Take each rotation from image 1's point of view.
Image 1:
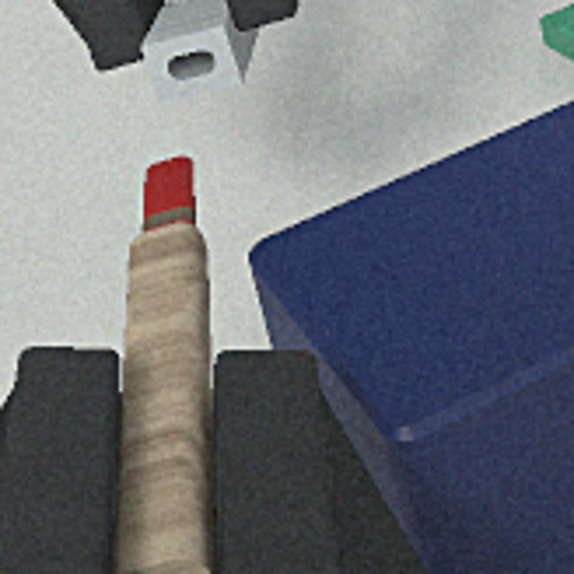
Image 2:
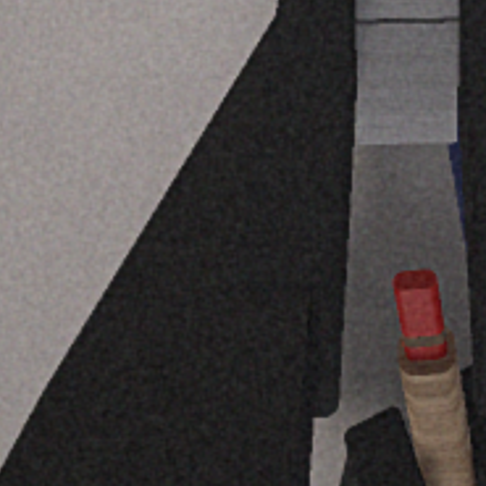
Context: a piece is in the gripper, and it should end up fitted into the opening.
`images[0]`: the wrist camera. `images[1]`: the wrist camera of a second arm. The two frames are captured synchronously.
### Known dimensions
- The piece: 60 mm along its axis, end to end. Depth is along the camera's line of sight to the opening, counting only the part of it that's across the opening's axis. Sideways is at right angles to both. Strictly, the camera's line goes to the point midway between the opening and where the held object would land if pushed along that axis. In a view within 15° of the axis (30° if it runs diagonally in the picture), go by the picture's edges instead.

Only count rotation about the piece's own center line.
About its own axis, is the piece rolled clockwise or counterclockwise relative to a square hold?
counterclockwise

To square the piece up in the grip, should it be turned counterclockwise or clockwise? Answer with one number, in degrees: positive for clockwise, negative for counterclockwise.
20
